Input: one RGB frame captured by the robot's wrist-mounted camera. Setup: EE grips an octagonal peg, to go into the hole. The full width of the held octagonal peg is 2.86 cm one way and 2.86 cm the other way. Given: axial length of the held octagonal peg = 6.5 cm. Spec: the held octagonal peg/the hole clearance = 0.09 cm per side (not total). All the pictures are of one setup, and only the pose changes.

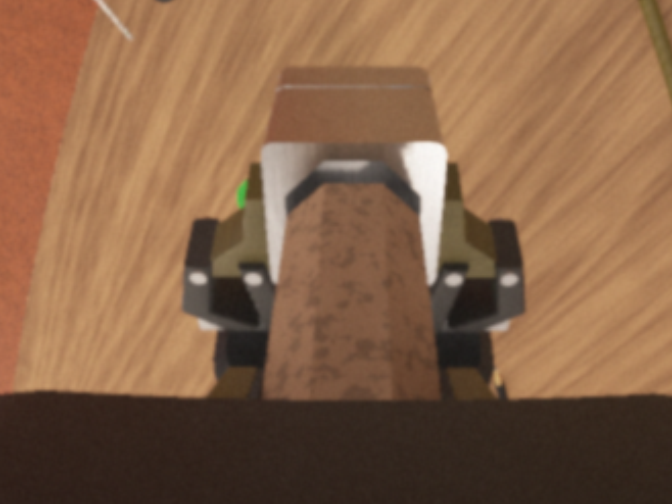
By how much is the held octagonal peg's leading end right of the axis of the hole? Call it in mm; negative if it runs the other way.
0.0

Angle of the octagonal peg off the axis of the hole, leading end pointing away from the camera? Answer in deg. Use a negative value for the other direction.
0
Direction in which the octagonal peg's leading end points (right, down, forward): [0.01, -0.60, 0.80]

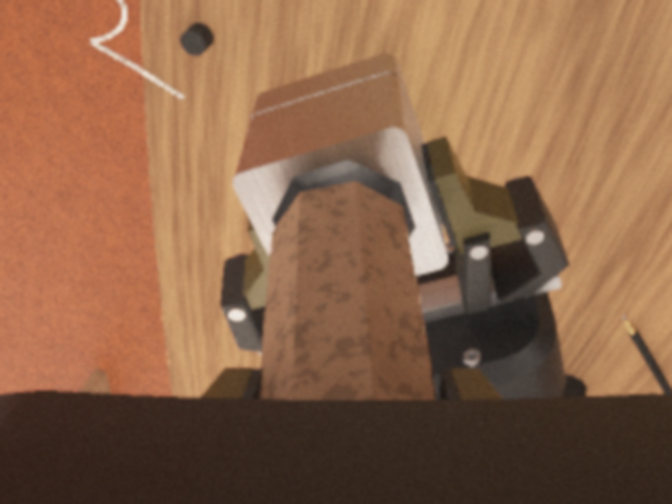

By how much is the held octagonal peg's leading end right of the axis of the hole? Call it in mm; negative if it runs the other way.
-0.2

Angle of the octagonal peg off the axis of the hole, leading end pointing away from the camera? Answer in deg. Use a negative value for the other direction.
1
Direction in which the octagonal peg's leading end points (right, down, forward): [-0.03, -0.59, 0.80]

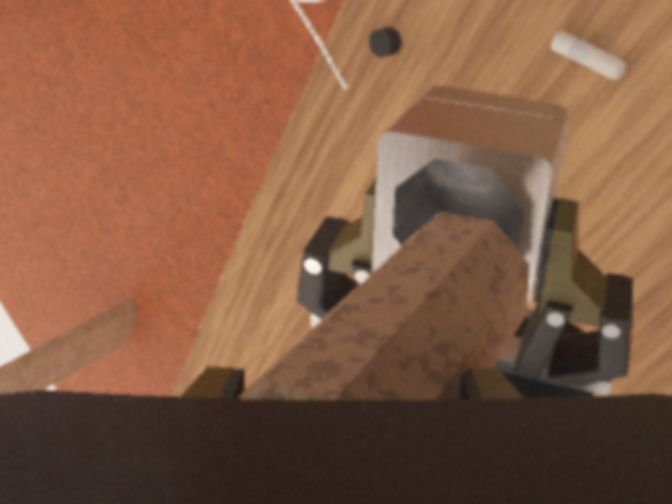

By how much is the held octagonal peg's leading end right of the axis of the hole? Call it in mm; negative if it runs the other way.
7.5

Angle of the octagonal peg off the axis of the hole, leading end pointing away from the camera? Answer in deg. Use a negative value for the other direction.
-3
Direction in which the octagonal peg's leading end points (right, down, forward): [0.50, -0.42, 0.76]

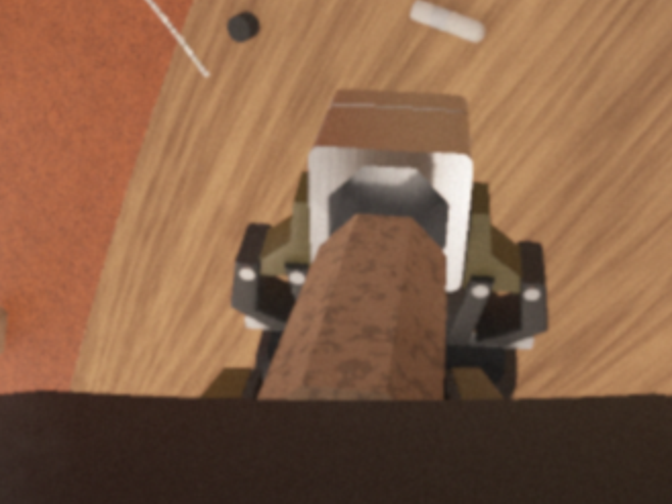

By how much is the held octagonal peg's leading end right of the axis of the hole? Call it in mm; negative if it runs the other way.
0.5

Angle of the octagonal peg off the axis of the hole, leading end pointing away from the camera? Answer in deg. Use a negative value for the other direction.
7
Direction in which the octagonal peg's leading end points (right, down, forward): [0.13, -0.42, 0.90]

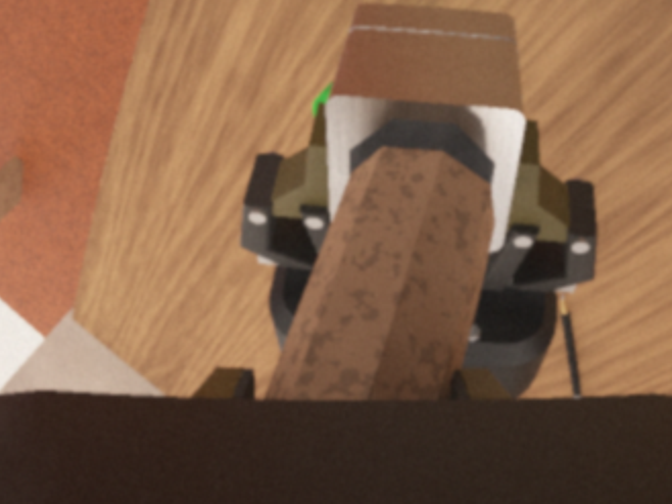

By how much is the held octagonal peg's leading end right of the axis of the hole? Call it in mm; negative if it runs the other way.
1.1

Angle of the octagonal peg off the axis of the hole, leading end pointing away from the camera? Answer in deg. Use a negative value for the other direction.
-10
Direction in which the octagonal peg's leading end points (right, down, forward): [0.29, -0.80, 0.53]

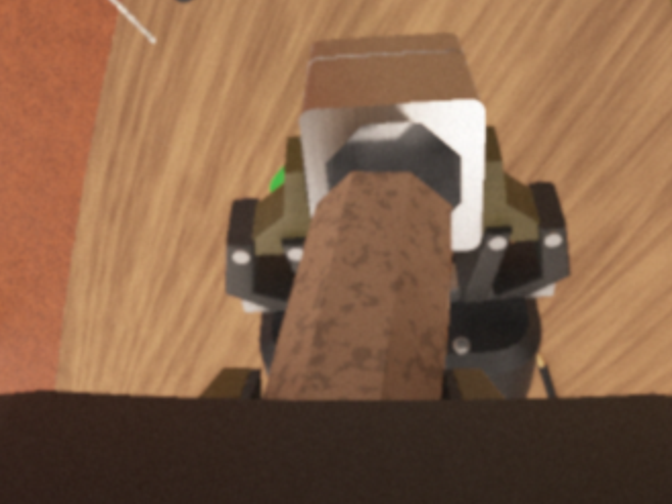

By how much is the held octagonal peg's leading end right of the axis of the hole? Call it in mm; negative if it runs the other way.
-2.6

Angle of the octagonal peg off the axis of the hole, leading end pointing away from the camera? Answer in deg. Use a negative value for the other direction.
-5
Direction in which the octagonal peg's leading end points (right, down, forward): [0.14, -0.67, 0.73]

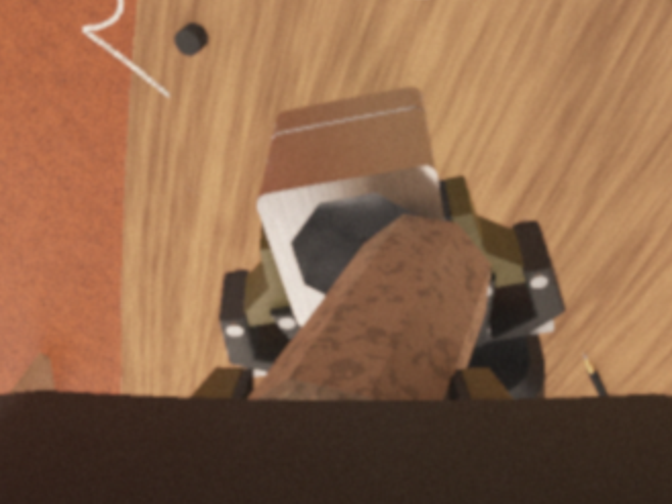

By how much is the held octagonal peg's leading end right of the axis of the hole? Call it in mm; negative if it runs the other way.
14.3

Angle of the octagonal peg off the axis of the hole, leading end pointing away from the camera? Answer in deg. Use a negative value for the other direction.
12
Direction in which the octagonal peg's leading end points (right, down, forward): [0.32, -0.41, 0.85]

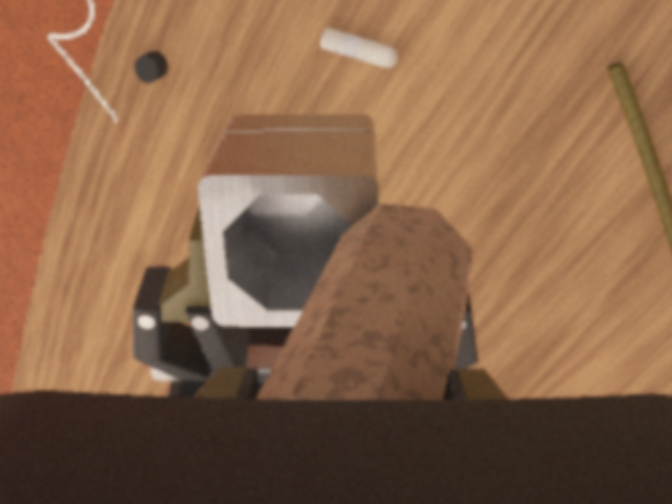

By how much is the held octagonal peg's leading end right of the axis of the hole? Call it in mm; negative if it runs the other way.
26.2

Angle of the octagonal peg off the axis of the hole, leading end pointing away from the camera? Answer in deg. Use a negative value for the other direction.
-1
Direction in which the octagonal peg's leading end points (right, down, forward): [0.24, -0.48, 0.85]
